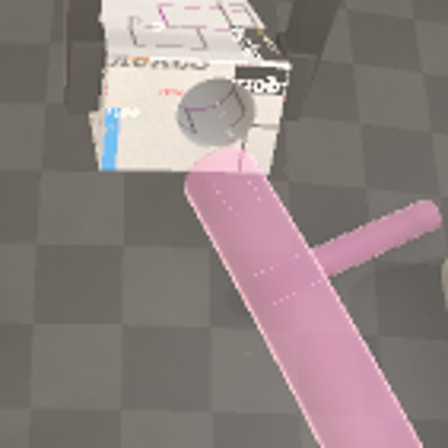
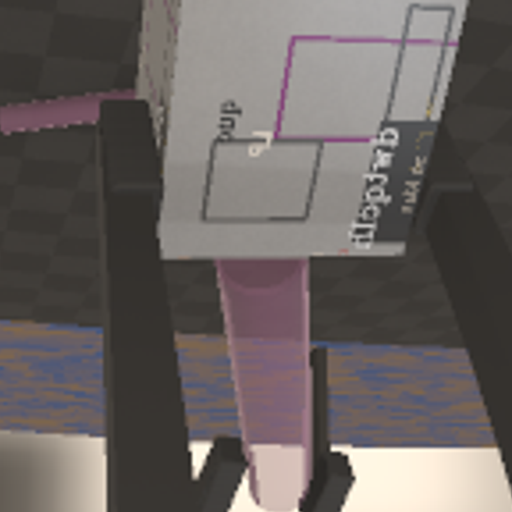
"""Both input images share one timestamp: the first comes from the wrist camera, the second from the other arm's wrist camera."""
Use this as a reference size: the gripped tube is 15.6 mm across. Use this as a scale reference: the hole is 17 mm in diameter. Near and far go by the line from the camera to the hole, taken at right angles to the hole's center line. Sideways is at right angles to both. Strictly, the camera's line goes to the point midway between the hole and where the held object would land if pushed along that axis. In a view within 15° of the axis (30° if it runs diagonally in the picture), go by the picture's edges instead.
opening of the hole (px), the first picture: (216, 113)
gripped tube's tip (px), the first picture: (217, 172)
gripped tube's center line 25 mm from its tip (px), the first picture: (270, 263)
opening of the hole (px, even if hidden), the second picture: (292, 208)
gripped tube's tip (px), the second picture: (260, 253)
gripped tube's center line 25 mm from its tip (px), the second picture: (267, 328)
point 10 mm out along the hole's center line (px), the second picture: (282, 259)
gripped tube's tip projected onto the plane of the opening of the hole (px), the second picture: (274, 183)
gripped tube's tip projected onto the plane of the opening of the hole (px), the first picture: (205, 141)
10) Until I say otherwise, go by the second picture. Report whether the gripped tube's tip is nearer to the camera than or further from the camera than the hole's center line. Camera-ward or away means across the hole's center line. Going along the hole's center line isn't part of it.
further
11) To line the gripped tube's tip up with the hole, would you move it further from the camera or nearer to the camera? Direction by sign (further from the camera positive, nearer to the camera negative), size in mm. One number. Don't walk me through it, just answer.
-5.9
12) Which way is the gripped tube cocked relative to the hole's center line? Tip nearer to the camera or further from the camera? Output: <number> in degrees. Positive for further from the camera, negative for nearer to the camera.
-19.8
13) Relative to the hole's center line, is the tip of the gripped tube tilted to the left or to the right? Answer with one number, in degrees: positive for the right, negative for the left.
-9.5
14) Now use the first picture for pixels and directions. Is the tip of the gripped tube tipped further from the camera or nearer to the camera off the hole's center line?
nearer
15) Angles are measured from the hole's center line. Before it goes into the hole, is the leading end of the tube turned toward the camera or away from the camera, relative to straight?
toward
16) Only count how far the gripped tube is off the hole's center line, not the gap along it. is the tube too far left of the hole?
yes
